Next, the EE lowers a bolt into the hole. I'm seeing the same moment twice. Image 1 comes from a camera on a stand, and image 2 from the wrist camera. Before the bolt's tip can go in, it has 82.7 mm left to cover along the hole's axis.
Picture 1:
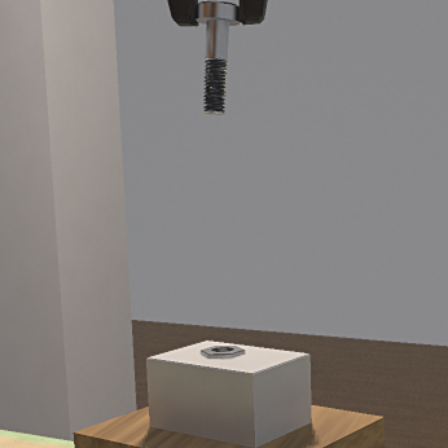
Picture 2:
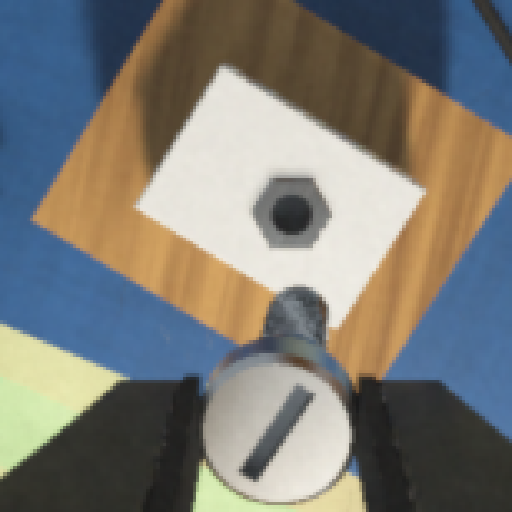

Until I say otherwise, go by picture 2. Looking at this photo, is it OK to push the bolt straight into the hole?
No. Swing the bolt's rear end 4° right and 4° up in the image, pivoting on its tip. Shift the bolt 1.1 mm up in the image. Then push it straight in.
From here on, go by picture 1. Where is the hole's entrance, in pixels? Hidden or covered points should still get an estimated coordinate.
(222, 349)
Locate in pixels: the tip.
(213, 113)
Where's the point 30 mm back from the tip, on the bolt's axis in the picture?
(217, 24)
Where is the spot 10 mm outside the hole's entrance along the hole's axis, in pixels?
(221, 322)
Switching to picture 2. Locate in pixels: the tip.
(299, 315)
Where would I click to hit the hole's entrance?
(291, 214)
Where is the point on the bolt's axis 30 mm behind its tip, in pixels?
(281, 407)
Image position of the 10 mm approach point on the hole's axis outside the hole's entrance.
(292, 222)
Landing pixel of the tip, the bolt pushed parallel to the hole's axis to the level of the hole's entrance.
(291, 220)
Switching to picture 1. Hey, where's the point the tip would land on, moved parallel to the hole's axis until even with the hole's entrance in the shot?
(223, 348)
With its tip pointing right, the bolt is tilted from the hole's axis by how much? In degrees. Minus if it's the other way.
-5
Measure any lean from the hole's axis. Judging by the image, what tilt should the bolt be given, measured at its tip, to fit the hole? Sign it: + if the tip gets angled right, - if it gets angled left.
5°
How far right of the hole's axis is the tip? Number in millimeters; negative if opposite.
0.2
